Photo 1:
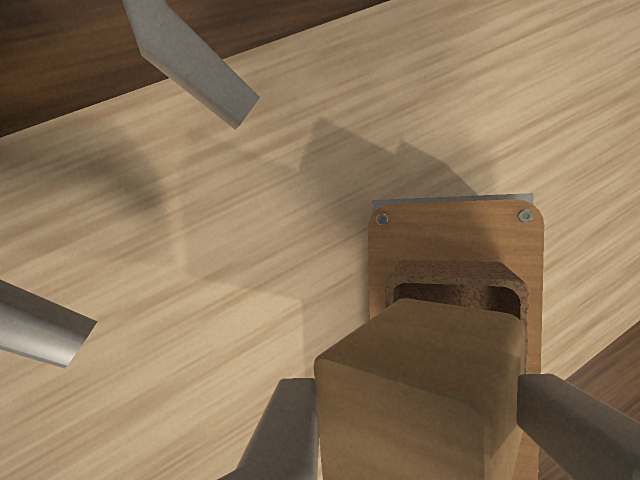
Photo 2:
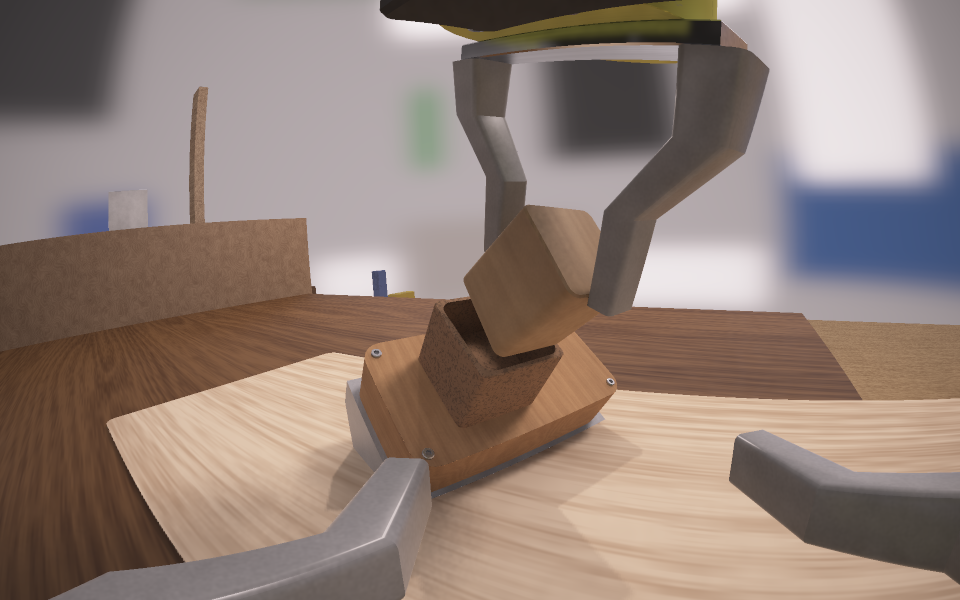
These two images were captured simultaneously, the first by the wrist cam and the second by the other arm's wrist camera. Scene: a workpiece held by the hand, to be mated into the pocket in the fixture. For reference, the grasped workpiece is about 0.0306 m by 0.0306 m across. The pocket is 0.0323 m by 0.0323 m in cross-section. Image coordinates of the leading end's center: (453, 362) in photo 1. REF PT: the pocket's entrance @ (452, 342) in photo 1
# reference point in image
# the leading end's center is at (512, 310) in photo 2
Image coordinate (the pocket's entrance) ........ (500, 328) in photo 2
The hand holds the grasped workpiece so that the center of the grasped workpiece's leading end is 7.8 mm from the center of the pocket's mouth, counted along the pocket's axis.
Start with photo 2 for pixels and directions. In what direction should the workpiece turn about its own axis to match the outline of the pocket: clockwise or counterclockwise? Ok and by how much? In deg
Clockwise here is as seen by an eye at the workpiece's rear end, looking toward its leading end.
0 degrees
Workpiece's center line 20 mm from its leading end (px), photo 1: (424, 406)

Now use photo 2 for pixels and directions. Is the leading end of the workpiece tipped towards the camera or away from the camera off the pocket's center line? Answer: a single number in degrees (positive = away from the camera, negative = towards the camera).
9

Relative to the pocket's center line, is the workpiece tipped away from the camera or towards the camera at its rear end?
Towards
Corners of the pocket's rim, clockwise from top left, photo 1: (391, 282), (521, 287), (518, 409), (392, 390)
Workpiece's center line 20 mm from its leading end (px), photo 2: (548, 278)
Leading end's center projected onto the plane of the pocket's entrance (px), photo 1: (452, 350)

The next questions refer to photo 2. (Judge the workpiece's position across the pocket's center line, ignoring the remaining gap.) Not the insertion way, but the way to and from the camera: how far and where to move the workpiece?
1.6 mm closer to the camera

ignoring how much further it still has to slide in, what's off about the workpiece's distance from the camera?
it's too far
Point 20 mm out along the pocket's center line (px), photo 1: (455, 378)

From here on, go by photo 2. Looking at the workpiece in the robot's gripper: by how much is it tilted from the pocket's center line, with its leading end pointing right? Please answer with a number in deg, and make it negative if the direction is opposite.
-17
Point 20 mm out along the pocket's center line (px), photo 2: (520, 283)
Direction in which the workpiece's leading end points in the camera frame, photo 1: [0.61, -0.16, 0.78]
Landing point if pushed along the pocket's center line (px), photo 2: (504, 327)
